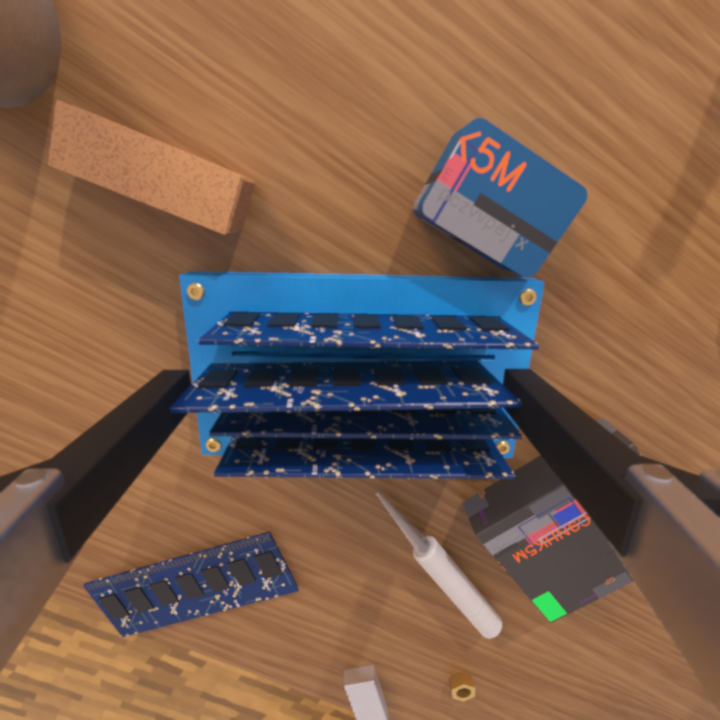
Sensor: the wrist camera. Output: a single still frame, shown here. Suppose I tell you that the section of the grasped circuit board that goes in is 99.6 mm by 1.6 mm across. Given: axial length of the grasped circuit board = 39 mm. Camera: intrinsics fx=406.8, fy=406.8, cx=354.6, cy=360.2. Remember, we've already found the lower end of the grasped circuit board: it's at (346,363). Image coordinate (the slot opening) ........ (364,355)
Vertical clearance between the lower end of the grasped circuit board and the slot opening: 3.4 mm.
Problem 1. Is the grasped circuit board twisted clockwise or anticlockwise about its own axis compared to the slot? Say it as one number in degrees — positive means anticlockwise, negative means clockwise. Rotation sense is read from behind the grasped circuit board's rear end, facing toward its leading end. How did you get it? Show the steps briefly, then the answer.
Across its leading end, its midline runs from (218,364) to (470,362)
Matched to the slot, that would run from (218,362) to (470,364)
So it's rolled about 1° anticlockwise
Final answer: +1

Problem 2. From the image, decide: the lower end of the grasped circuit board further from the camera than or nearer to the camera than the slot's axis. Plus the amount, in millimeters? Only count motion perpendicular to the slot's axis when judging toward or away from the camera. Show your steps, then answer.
Leading end at (346,363), slot at (364,355)
Gap along the axis ≈ 3.4 mm
Pushed straight in, it lands at (346,360)
Its miss has a component of 3.6 px further from the camera
Scale that way ≈ 2.46 px/mm
Offset = 3.6 / 2.46 = 1.5 mm
Final answer: 1.5 mm further

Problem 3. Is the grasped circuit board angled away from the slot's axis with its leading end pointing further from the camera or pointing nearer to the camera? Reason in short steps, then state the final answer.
If it were straight, the grasped circuit board would be seen about 21° from end-on
It's seen about 19° from end-on
Its rear end leans 21 - 19 = 2° nearer to the camera, so its leading end points further from the camera
Final answer: Further

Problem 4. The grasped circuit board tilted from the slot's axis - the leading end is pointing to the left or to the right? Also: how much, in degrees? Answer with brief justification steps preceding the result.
Leading end at (346,363)
30 mm back along its center line: (348,395)
If it were straight, that would be at (345,398)
The difference has a component of 2.8 px to the right
At about 3.28 px/mm, that's 2.8 / 3.28 = 0.9 mm
Its rear end leans asin(0.9 / 30) = 2° that way, so its leading end points to the left
Final answer: 2 degrees left

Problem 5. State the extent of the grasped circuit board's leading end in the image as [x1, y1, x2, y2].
[218, 360, 470, 367]

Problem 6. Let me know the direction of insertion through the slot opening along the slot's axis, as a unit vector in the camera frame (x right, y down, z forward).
[-0.02, -0.35, 0.94]

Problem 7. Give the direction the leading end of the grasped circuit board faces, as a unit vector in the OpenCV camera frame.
[-0.04, -0.31, 0.95]
